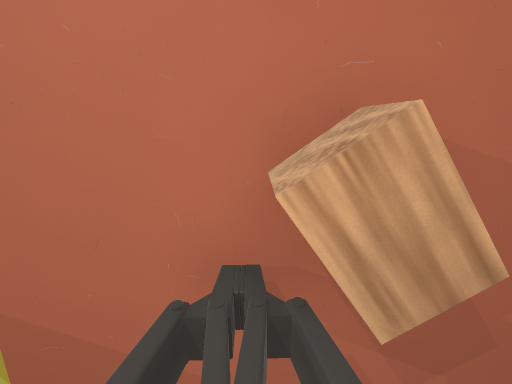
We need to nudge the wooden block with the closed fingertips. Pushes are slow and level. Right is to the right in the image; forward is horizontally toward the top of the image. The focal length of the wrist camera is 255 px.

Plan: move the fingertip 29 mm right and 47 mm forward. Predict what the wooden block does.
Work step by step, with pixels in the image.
The push goes from (241, 282) to (304, 190).
In the image, it goes mostly up.
The center of mass is at (370, 216). Projected to the push's height, it's at (359, 207).
The push's line passes left of the center of mass.
Pushing up, left of the center of mass, turns it clockwise.
Answer: It slides, and turns clockwise by about 35° (seen from above).
